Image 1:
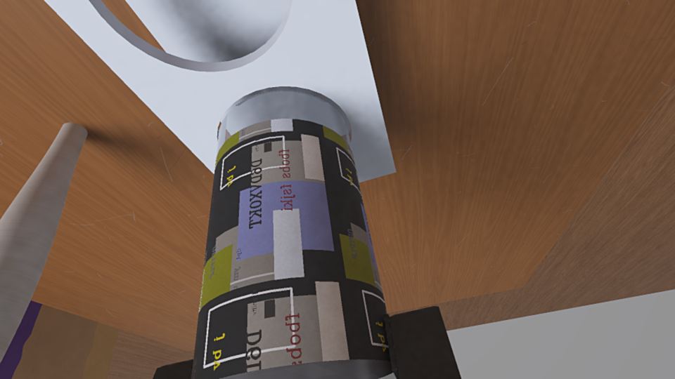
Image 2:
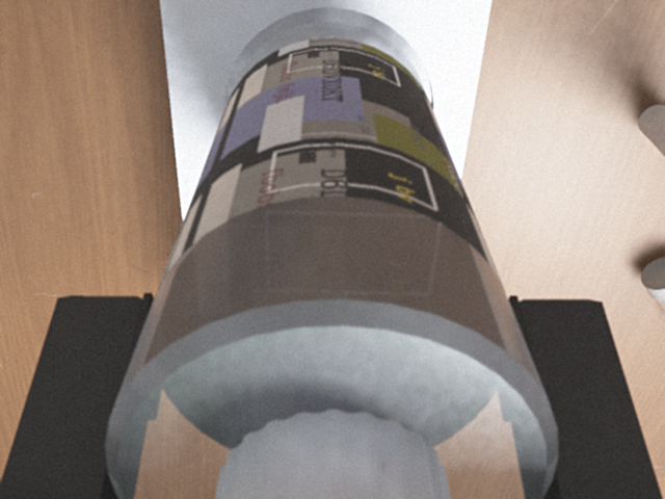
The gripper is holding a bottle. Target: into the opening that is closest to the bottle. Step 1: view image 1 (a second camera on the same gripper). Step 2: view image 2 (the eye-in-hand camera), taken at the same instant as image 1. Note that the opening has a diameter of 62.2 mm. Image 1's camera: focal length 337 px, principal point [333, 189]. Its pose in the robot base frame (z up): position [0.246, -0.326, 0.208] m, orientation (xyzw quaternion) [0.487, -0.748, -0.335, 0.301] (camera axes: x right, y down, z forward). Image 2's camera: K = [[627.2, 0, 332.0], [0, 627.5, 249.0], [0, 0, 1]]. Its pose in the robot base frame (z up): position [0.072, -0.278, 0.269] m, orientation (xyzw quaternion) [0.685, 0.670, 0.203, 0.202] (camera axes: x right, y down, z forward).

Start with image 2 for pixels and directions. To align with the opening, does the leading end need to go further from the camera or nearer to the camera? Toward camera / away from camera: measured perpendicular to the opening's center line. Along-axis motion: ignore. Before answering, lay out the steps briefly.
Image 2: leading end at [328, 122], opening at [328, 117]
Image 1: leading end at [285, 140], opening at [286, 142]
Let g be the gap along the axis, d the offset away from image 2's camera, and s the offset to the right in image 2
s ≈ 0.0 mm
In image 2 it looks 1.5 mm out along the axis: 0.37 g + 0.93 d = 1.5
In image 1 it looks -0.8 mm out along the axis: 0.7 g - 0.65 d + 0.28 s = -0.8
Solving: g = 0.3 mm, d = 1.5 mm
Answer: Nearer
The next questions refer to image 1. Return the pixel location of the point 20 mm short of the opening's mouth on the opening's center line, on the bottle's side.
[288, 174]
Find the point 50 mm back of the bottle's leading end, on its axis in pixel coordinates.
[290, 233]
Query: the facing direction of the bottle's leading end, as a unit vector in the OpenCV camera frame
[-0.12, -0.80, 0.59]
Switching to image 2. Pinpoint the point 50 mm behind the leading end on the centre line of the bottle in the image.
[329, 205]
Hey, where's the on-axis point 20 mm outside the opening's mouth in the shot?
[329, 145]
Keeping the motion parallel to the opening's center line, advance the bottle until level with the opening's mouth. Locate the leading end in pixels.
[328, 122]
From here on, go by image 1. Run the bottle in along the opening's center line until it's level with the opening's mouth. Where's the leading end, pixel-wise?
[285, 139]
